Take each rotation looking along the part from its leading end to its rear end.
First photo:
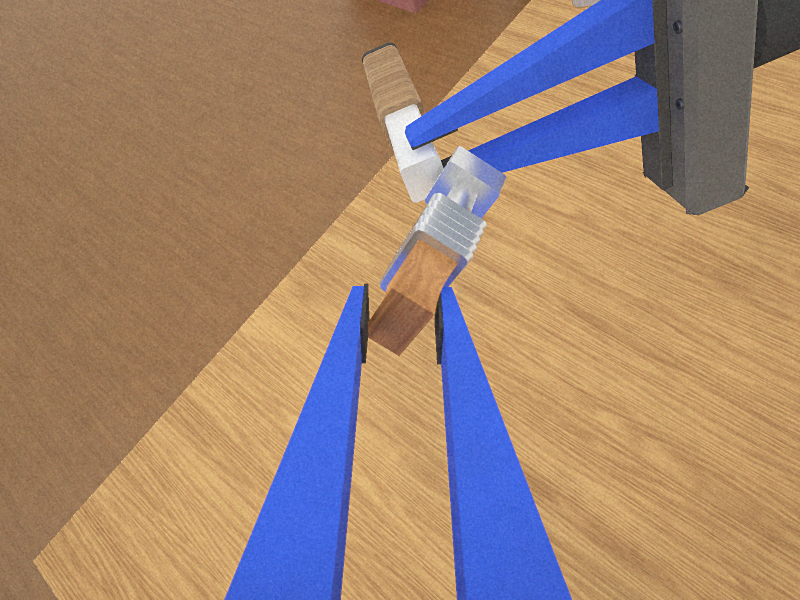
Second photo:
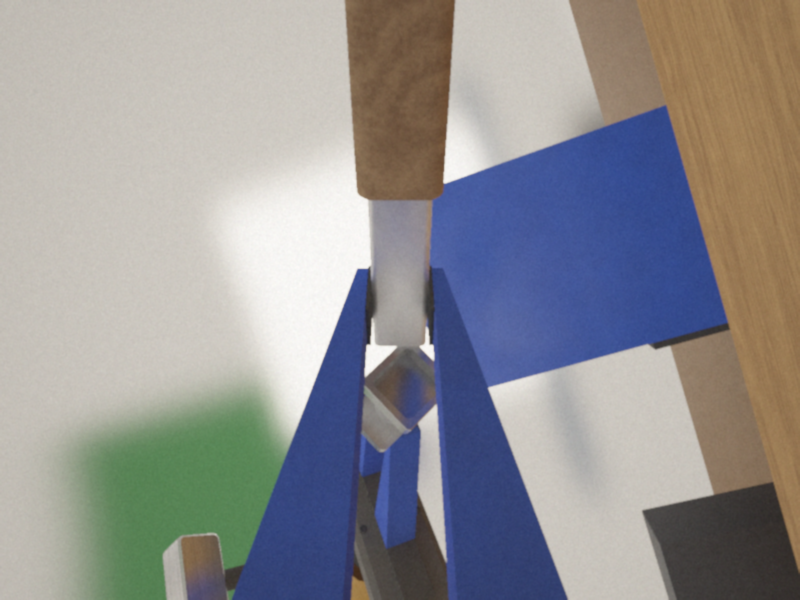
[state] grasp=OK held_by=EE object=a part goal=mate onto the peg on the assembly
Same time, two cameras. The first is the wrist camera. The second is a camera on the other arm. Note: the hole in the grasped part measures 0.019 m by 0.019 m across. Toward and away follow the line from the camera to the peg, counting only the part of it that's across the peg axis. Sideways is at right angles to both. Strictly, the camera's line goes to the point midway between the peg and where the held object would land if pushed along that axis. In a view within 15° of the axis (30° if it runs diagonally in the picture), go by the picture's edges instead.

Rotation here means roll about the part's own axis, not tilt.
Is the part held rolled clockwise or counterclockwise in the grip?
Counterclockwise

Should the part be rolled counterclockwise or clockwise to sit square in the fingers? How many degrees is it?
Clockwise, 25°
